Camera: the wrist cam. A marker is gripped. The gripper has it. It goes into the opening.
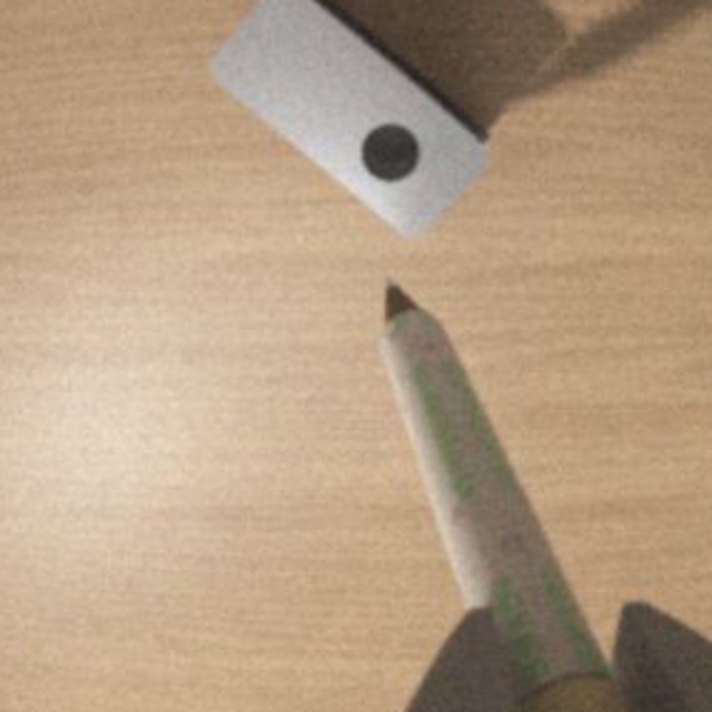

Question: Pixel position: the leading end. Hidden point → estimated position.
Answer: (387, 278)
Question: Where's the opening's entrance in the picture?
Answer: (390, 153)
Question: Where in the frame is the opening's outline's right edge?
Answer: (420, 153)
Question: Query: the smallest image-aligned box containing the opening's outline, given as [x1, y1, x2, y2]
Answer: [360, 123, 420, 182]
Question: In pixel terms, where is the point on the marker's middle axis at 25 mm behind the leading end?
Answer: (406, 323)
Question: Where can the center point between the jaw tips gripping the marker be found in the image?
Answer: (551, 645)
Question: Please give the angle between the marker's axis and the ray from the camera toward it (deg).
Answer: 25°
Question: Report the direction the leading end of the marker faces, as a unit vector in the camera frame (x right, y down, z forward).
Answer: [-0.17, -0.50, 0.85]
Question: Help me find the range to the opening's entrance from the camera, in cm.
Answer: 19.3 cm
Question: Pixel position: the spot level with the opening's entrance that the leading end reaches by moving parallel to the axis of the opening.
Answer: (387, 270)
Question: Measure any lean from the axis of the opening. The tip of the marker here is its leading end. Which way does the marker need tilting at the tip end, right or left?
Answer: Right
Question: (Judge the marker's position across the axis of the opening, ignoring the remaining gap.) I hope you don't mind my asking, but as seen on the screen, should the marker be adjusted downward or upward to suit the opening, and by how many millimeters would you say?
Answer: Upward, 29.8 mm
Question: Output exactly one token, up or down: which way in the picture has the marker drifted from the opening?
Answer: down
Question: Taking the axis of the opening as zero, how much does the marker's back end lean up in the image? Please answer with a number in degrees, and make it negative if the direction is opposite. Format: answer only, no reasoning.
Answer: -6
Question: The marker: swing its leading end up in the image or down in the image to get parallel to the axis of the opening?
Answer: Down
